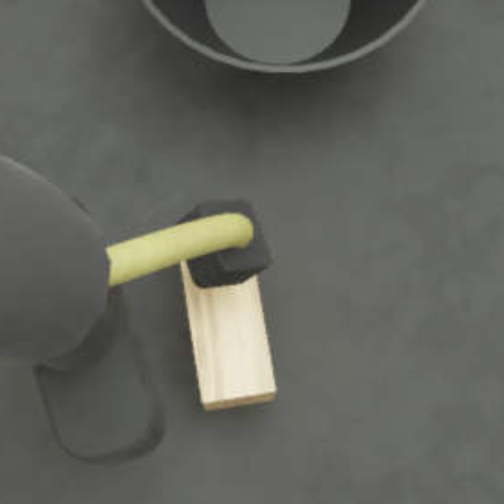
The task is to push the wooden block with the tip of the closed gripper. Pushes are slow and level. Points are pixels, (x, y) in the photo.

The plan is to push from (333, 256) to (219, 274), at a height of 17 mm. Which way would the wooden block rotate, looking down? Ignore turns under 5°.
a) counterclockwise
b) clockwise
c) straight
a
